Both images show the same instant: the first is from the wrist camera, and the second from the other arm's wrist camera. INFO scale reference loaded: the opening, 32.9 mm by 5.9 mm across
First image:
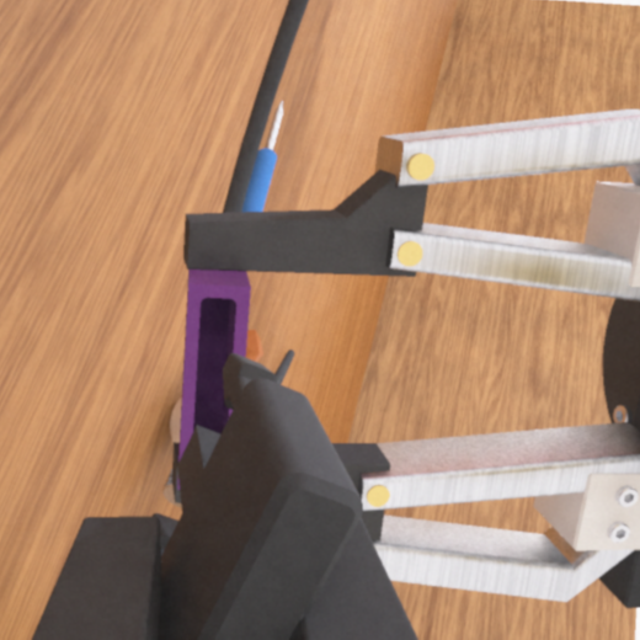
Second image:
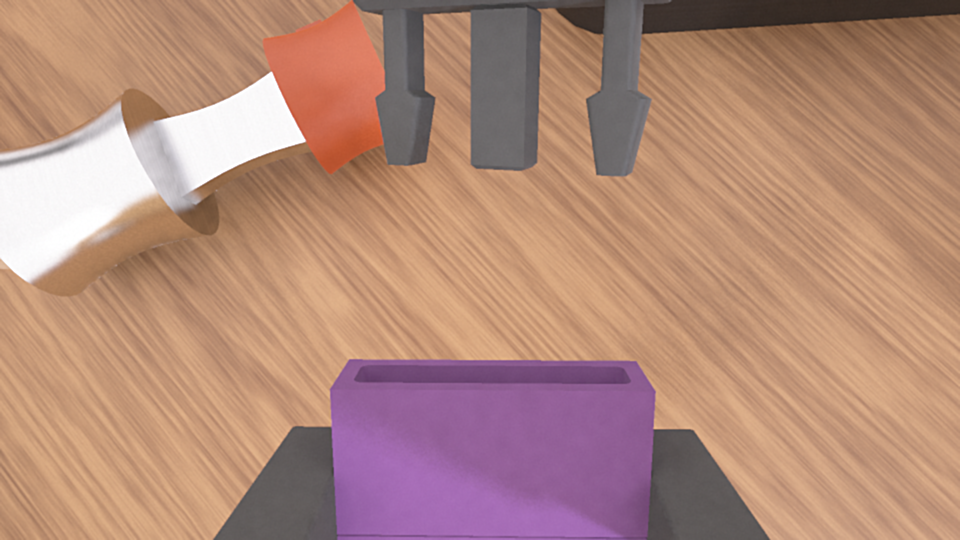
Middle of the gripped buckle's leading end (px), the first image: (203, 449)
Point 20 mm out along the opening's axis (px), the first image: (216, 444)

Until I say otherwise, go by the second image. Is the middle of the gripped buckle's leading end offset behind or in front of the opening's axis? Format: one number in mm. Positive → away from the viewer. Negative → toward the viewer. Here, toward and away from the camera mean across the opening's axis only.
2

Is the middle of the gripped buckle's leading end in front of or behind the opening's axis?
Behind

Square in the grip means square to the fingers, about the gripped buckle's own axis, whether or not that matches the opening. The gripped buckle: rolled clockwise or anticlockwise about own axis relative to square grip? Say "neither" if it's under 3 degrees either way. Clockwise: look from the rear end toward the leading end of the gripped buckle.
Clockwise
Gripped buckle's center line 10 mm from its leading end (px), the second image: (505, 78)
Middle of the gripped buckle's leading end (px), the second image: (504, 168)
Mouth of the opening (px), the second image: (492, 374)
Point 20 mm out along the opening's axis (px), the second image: (492, 209)

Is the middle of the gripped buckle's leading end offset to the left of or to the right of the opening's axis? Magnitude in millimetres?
1 mm right

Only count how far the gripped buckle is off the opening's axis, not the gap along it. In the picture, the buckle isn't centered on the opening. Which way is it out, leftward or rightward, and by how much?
Rightward, 1 mm
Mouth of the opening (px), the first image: (212, 392)
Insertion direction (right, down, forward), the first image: [-0.03, -0.27, 0.96]
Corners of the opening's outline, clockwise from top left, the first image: (200, 297), (237, 298), (224, 480), (190, 479)
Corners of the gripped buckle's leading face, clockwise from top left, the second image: (385, 164), (405, 160), (633, 171), (625, 176)
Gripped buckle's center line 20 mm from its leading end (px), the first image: (217, 528)
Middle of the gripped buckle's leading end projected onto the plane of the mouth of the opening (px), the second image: (503, 368)

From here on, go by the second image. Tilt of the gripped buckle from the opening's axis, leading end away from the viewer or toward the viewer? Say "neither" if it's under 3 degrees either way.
Away

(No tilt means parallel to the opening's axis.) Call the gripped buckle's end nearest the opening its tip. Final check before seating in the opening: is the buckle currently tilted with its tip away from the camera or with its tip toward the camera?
It is tilted with its tip 4° away from the camera.

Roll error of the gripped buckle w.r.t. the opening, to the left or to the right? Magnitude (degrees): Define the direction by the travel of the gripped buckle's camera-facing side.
21 degrees left

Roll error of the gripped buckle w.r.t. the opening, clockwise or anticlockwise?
Clockwise
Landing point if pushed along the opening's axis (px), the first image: (201, 383)
